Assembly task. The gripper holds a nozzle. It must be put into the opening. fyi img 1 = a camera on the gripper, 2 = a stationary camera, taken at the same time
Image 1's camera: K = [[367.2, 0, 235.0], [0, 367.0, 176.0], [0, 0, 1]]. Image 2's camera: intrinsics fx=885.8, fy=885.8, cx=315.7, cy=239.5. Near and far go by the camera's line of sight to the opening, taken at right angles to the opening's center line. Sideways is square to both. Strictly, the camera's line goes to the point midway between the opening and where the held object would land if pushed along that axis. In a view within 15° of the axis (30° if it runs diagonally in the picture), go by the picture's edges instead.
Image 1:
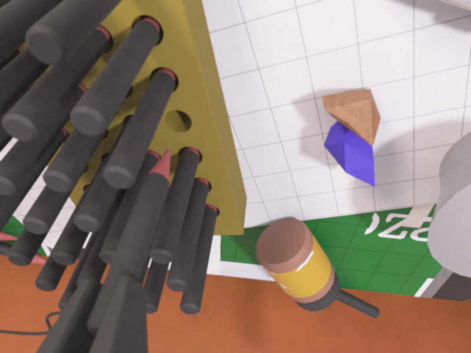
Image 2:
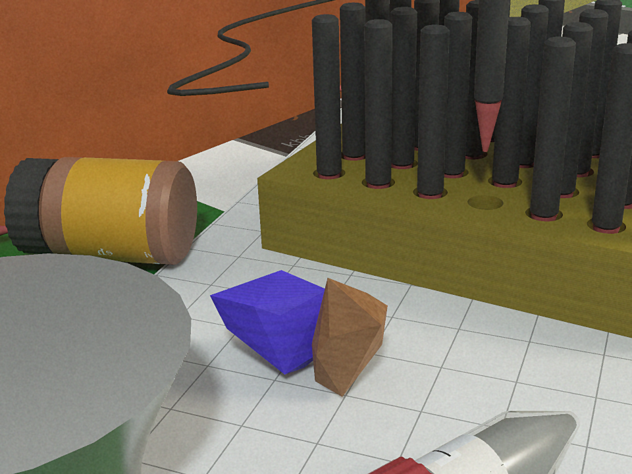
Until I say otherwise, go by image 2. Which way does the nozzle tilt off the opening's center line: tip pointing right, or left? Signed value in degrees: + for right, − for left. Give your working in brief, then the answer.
Tip at (485, 150)
30 mm back along its center line: (490, 55)
If it were straight, that would be at (490, 55)
The difference has a component of 0.1 px right
At about 3.47 px/mm, that's 0.1 / 3.47 = 0.0 mm
Its rear end leans asin(0.0 / 30) = 0° that way
So: 0
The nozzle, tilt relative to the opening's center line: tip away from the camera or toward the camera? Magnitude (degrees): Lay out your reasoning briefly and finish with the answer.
If it were straight, the nozzle would be seen about 69° from end-on
It's seen about 69° from end-on
Its rear end leans 69 - 69 = 0°
So: 0 deg
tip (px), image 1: (168, 150)
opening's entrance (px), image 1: (178, 121)
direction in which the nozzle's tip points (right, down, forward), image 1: [0.10, -0.69, 0.72]
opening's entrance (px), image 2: (485, 202)
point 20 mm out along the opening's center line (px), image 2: (489, 143)
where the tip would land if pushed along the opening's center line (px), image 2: (482, 201)
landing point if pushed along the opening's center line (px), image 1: (177, 124)
